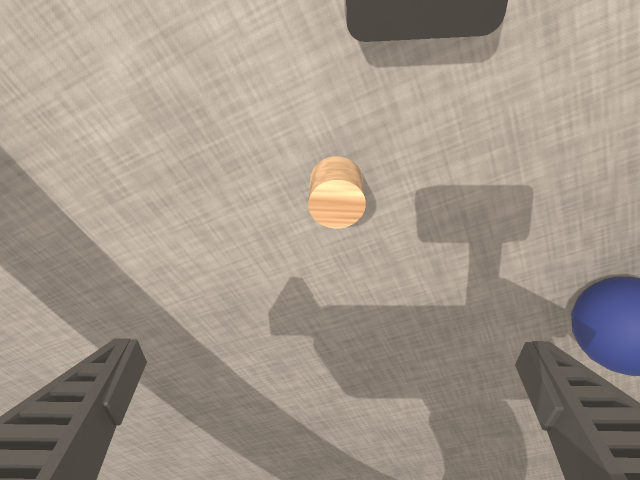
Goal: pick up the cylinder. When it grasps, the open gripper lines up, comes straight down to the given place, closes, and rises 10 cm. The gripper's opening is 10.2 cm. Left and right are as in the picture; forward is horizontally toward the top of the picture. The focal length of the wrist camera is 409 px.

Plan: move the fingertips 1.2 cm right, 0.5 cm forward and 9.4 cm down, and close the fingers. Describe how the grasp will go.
A finger catches its edge, and pushes it aside.
